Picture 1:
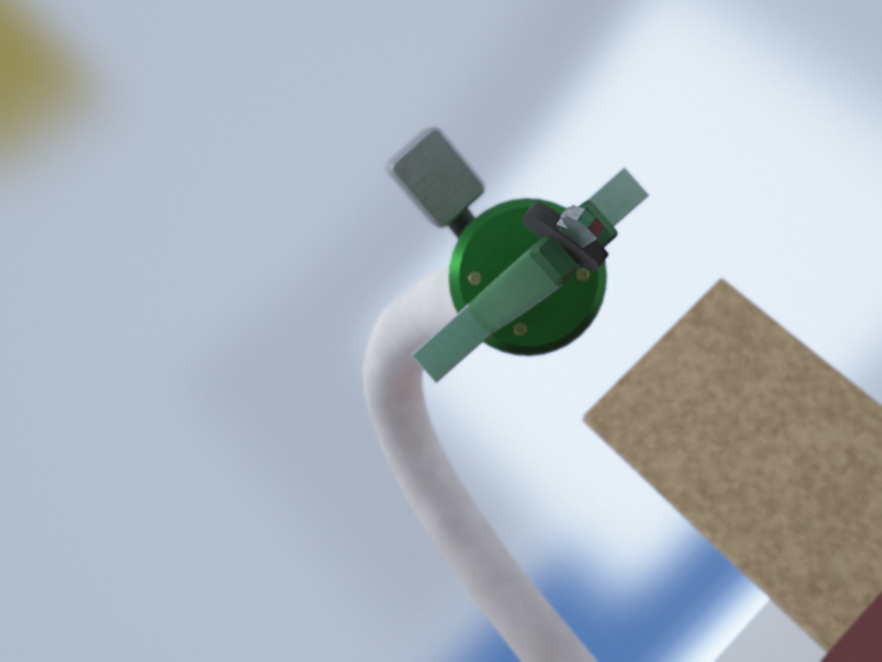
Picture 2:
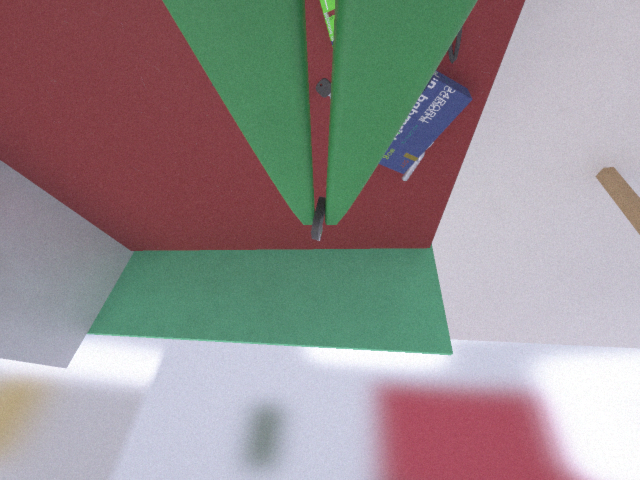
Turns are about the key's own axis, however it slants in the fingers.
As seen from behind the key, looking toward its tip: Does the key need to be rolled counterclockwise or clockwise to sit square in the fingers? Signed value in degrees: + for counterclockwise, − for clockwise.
12
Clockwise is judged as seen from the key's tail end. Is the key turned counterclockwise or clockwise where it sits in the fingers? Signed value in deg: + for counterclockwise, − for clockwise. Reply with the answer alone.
-12
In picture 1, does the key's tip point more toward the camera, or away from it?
toward
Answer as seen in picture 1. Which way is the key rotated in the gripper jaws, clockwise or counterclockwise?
counterclockwise
